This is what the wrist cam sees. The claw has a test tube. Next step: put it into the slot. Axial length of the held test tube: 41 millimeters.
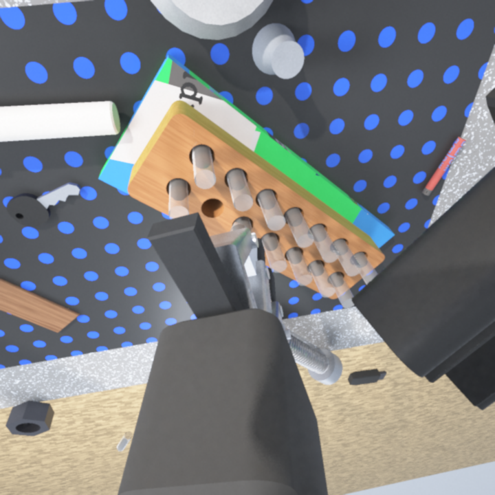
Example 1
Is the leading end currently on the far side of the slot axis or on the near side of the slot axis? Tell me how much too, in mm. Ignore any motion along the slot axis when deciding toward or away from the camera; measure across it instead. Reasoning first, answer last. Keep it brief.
Leading end at (235, 223), slot at (212, 208)
Gap along the axis ≈ 11.5 mm
Pushed straight in, it lands at (232, 211)
Its miss has a component of 7.0 px to the far side
Scale that way ≈ 1.59 px/mm
Offset = 7.0 / 1.59 = 4.4 mm
Answer: 4.4 mm to the far side
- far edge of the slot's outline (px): (214, 217)
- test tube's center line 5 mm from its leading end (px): (237, 228)
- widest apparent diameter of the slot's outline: 23 px
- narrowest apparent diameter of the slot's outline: 19 px
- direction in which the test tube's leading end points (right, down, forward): [-0.22, -0.55, 0.80]
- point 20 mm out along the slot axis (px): (216, 230)
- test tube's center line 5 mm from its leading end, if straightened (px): (237, 229)
